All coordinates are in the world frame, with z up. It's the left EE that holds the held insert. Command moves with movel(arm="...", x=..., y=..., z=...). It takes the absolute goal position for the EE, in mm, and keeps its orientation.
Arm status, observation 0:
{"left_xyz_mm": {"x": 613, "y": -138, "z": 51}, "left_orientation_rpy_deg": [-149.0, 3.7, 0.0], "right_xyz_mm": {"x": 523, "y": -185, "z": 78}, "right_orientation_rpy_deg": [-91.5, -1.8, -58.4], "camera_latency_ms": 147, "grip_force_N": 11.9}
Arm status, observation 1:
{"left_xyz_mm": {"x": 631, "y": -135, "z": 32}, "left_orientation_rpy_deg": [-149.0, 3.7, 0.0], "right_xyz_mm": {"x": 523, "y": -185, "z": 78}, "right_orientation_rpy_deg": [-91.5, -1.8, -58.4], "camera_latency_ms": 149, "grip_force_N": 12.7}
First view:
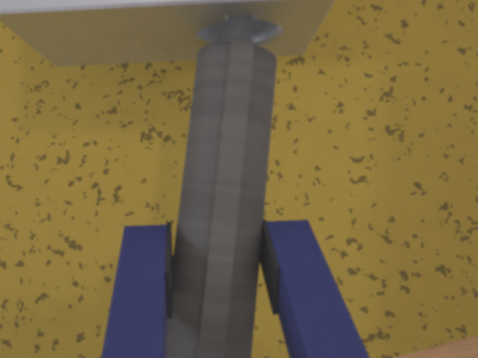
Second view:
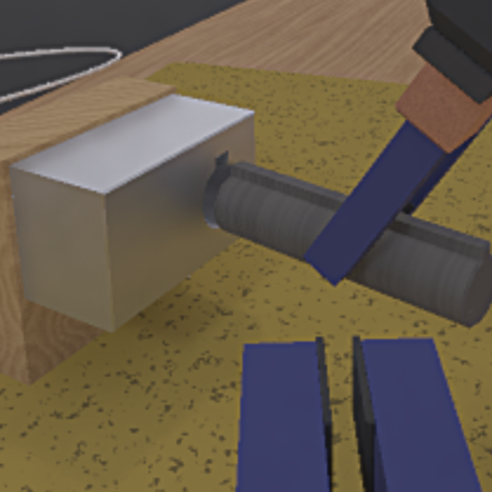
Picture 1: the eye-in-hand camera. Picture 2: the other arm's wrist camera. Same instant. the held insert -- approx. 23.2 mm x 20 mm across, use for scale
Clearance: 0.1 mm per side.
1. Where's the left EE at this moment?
{"x": 631, "y": -135, "z": 32}
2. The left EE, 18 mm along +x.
movel(arm="left", x=649, y=-135, z=32)
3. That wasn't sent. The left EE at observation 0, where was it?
{"x": 613, "y": -138, "z": 51}
